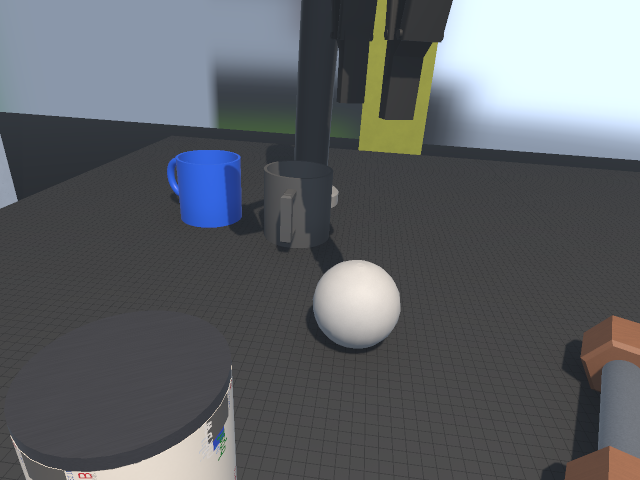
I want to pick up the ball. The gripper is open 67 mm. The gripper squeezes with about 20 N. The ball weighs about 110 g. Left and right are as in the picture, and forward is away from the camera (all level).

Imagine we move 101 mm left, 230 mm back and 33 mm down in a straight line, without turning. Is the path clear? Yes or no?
Yes
